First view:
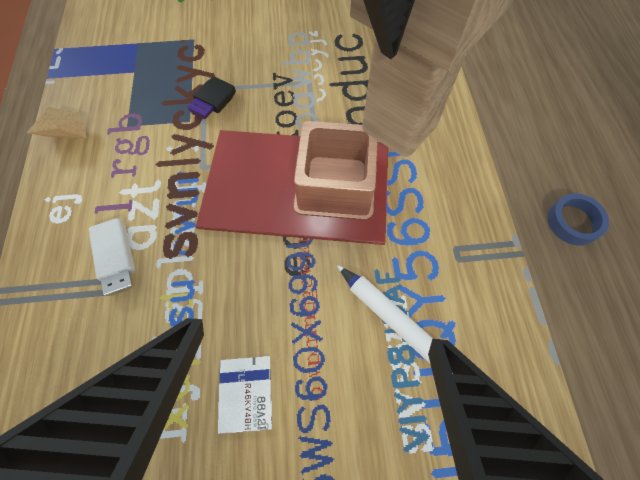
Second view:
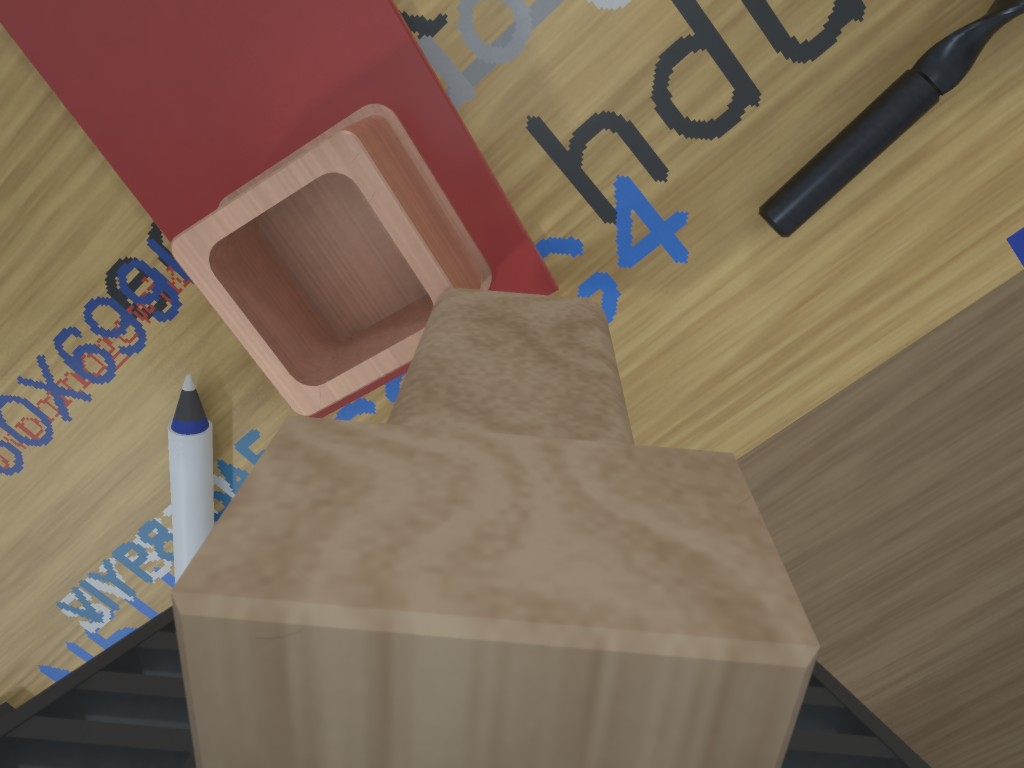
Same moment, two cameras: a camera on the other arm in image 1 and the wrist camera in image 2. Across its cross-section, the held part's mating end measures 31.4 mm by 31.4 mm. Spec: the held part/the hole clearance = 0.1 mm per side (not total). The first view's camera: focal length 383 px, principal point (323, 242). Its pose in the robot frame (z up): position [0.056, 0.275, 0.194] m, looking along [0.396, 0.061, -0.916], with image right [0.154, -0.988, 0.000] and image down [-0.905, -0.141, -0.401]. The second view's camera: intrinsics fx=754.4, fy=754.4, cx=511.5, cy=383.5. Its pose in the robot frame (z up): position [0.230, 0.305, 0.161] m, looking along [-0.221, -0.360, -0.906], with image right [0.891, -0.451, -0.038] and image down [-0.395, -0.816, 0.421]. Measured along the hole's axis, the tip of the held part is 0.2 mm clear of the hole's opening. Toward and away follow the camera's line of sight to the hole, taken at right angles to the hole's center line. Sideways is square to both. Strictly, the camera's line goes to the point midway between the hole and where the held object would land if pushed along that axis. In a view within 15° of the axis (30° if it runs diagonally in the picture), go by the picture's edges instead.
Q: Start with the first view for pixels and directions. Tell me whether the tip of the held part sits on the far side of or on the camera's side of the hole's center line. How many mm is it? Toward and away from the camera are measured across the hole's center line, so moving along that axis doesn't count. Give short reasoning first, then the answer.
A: The first view: tip at (400, 125), hole at (337, 153)
The second view: tip at (515, 373), hole at (322, 286)
Let g be the gap along the axis, d the offset away from the first view's camera, and s the offset to the right in the first view
s ≈ 29.8 mm
In the first view it looks 16.6 mm out along the axis: 0.6 g + 0.8 d - 0.1 s = 16.6
In the second view it looks -10.9 mm out along the axis: 0.4 g - 0.85 d + 0.33 s = -10.9
Solving: g = 0.1 mm, d = 24.4 mm
So: Far side, 24.4 mm
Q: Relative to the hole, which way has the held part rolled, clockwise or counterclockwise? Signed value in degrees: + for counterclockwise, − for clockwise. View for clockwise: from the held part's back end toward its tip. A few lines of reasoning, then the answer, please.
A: Across its tip, its midline runs from (376, 110) to (424, 140)
Matched to the hole, that would run from (370, 122) to (429, 127)
So it's rolled about 35° clockwise
So: -35
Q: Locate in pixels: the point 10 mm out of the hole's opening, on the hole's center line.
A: (338, 141)
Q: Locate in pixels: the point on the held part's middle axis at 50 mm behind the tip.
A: (422, 43)
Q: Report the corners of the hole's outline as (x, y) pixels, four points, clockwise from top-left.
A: (310, 127), (369, 131), (366, 182), (303, 177)
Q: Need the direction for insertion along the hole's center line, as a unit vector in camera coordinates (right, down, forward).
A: [0.00, 0.40, 0.92]
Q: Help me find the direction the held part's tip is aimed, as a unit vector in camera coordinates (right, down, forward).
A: [0.00, 0.40, 0.92]
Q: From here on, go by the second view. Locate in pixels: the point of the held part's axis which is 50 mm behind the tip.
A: (502, 533)
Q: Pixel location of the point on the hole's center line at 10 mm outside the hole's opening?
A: (306, 304)
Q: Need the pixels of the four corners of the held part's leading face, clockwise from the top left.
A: (434, 286), (609, 300), (589, 452), (429, 439)
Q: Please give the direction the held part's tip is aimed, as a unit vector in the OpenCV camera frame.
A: [0.04, -0.42, 0.91]
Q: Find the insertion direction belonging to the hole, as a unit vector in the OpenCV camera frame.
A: [0.04, -0.42, 0.91]
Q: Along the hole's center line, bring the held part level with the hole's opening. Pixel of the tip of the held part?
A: (515, 372)
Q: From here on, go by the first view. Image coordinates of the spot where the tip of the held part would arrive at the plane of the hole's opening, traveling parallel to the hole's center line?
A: (400, 125)
